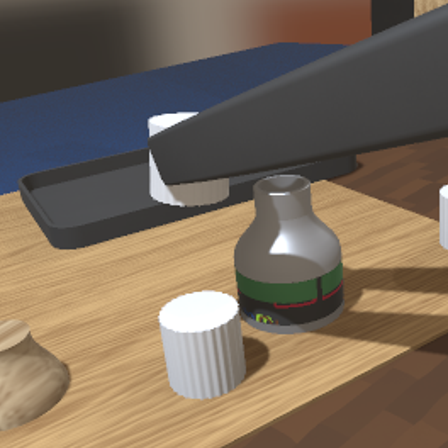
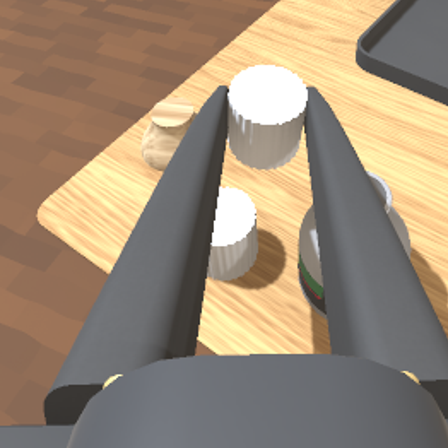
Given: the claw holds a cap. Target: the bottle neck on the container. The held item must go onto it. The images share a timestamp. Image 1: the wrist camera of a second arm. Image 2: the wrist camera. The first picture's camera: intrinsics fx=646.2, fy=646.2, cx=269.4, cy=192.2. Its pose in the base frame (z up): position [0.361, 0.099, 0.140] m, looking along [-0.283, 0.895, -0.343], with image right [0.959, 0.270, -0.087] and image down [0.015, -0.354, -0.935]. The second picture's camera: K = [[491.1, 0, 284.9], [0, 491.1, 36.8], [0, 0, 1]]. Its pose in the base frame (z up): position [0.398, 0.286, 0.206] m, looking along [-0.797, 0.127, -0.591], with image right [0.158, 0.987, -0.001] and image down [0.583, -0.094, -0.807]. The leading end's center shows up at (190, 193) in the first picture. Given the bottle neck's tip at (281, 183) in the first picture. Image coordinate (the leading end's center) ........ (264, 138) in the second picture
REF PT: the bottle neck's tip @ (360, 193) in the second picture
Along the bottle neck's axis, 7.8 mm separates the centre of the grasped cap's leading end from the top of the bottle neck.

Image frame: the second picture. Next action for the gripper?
Tilt the cap's upper end 5° to the left and 5° further from the camera, pivoting on its leading end. Shift the cap 37.1 mm to the right and 16.5 mm nearer to the camera. Then guide it straight on.
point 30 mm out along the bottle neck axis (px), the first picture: (275, 109)
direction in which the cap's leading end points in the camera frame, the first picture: [-0.04, 0.95, 0.31]
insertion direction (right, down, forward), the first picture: [0.09, 0.94, 0.34]
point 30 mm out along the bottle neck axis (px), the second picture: (369, 137)
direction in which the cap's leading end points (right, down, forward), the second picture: [-0.09, 0.74, 0.66]
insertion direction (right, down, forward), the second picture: [0.00, 0.81, 0.59]
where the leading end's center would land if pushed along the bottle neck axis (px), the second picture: (264, 152)
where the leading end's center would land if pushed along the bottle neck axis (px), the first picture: (192, 213)
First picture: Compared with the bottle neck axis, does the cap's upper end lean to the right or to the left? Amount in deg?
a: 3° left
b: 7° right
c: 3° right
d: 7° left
b
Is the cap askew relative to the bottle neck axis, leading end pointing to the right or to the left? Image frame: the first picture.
left
